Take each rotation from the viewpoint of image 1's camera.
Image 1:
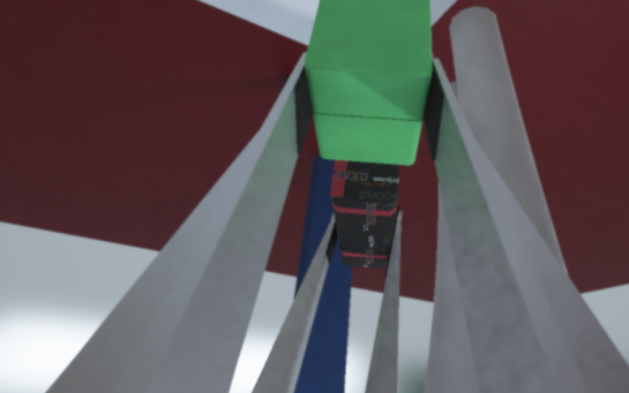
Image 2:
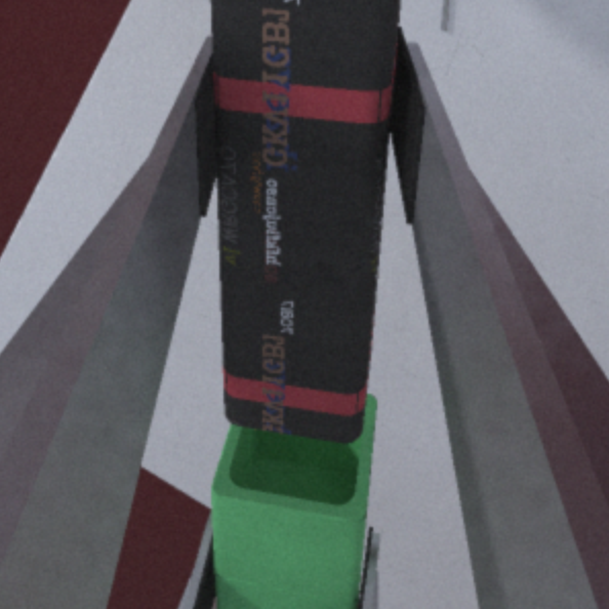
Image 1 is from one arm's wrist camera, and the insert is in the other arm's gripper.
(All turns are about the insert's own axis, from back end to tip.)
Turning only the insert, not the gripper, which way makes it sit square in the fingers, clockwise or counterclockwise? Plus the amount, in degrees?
8° clockwise
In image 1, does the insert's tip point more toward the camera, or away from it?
toward
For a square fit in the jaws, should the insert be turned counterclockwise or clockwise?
clockwise
